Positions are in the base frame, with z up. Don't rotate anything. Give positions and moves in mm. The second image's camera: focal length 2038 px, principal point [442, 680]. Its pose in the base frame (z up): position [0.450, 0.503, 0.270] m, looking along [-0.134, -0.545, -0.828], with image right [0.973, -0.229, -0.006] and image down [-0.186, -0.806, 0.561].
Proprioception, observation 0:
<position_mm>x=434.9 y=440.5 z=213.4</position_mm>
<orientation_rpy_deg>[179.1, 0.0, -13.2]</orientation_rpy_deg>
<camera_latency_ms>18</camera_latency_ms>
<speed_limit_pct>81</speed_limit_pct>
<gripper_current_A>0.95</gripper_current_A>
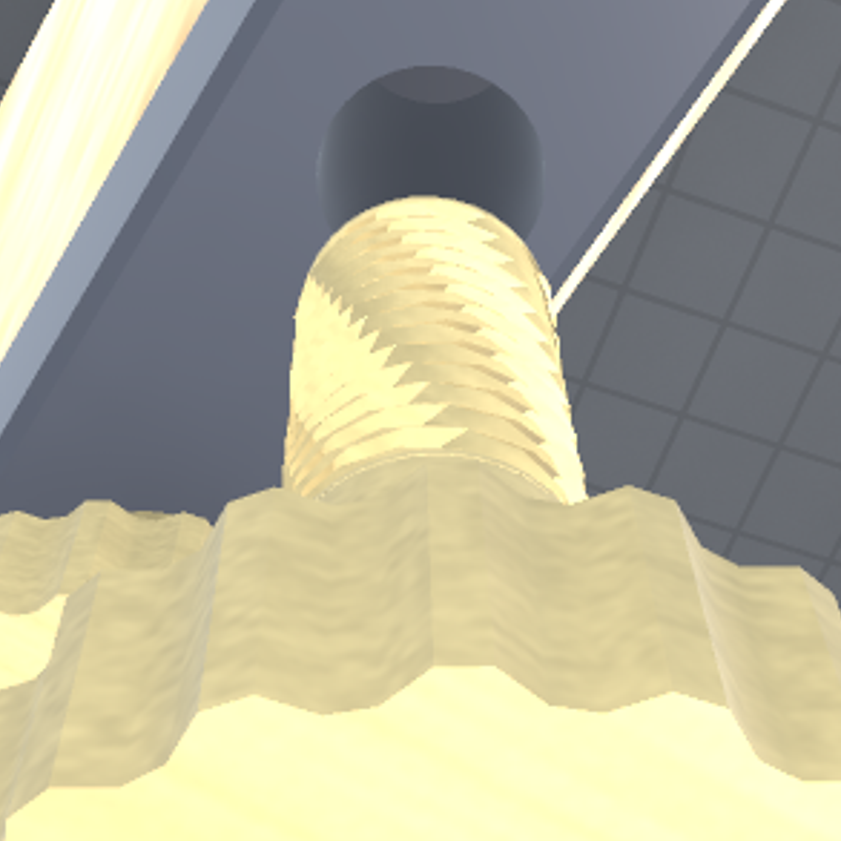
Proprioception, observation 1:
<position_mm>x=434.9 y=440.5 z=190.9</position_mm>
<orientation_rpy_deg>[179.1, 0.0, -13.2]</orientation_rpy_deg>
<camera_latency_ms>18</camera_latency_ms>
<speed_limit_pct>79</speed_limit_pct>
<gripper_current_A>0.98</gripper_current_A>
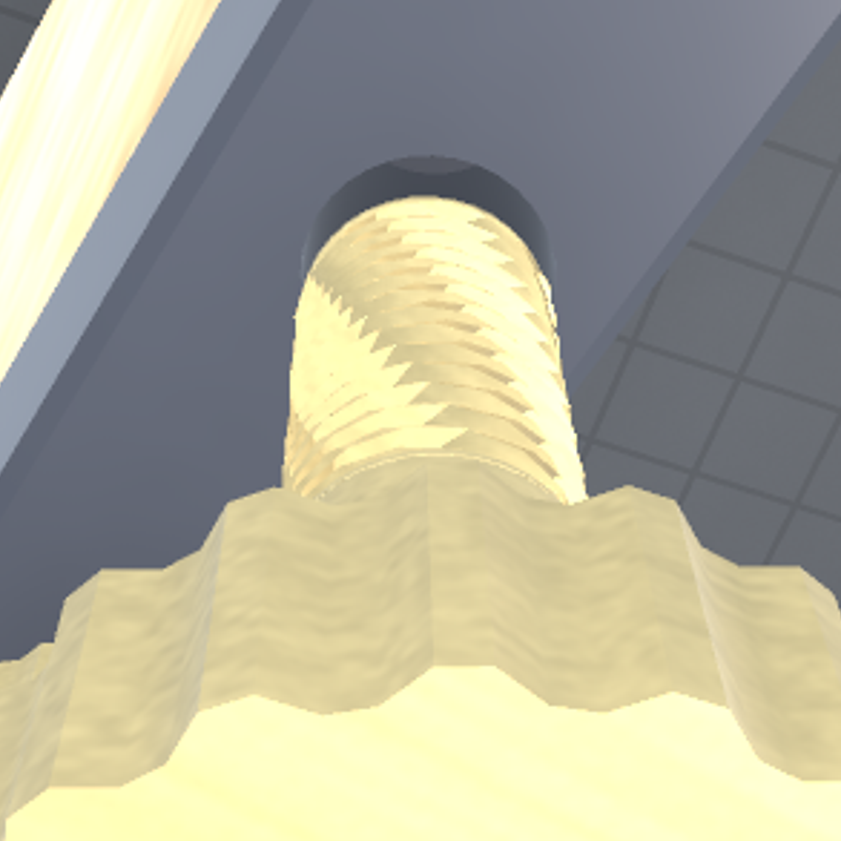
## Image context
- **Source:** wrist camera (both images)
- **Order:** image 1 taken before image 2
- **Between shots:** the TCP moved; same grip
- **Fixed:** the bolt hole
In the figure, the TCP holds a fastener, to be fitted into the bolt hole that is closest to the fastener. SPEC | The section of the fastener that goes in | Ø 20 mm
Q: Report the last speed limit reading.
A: 79%
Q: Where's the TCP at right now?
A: x=434.9 y=440.5 z=190.9
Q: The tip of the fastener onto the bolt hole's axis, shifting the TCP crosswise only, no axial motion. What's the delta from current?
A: x=0.1 y=-0.2 z=0.0
